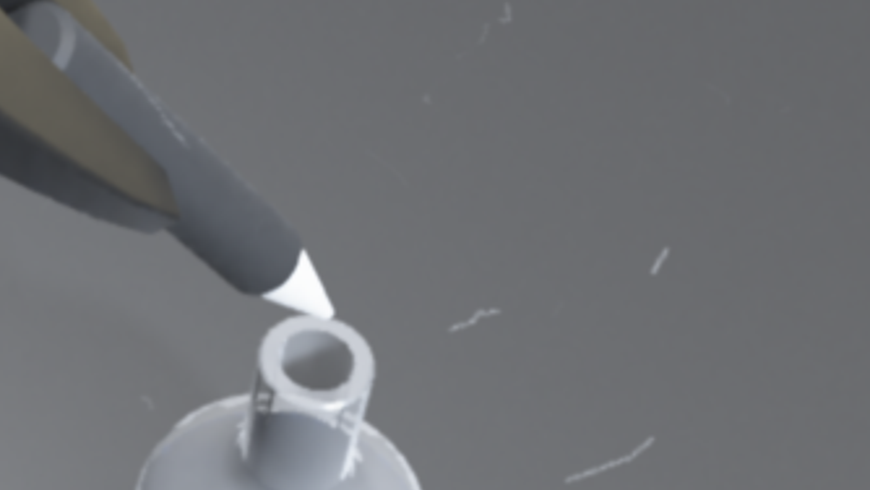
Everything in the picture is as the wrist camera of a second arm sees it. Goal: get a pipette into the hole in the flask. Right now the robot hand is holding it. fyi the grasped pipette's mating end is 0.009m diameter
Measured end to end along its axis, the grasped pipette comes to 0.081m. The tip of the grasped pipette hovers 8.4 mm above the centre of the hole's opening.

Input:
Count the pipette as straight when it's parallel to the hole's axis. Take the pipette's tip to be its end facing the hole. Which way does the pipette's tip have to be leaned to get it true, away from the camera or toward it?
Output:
Toward

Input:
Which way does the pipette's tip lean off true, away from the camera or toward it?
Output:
Away

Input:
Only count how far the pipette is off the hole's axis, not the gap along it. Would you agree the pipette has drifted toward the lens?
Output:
No

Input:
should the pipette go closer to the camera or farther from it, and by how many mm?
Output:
closer to the camera, 1 mm

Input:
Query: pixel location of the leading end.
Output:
(325, 312)

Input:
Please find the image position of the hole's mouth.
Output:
(316, 360)

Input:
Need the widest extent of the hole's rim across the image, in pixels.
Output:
78 px

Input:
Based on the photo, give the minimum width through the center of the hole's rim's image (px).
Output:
60 px

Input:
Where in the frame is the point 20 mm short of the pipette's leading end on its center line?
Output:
(263, 256)

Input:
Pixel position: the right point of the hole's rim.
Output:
(354, 368)

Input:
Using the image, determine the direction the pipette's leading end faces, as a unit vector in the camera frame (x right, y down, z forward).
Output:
[0.52, 0.36, 0.77]

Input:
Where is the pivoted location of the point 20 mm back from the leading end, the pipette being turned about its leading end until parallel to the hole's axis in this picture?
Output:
(348, 211)

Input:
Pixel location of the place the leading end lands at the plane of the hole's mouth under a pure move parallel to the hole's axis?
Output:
(316, 351)
